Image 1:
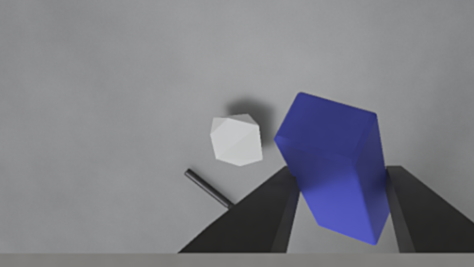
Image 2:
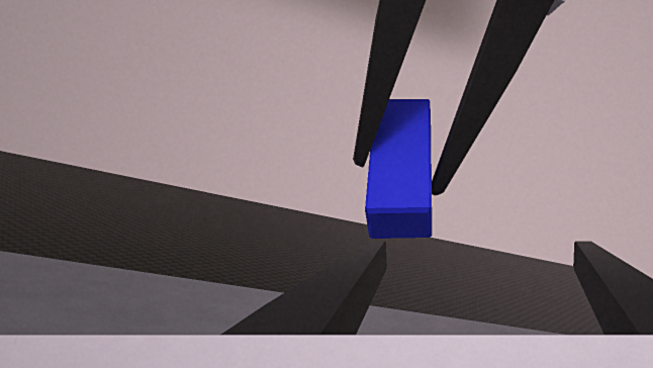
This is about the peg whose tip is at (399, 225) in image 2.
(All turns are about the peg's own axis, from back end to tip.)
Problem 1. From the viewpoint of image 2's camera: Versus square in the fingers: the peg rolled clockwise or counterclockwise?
counterclockwise

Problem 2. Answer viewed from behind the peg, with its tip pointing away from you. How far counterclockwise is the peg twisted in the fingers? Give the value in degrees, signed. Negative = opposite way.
-23

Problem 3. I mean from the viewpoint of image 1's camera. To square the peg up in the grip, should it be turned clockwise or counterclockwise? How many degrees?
counterclockwise, 23°
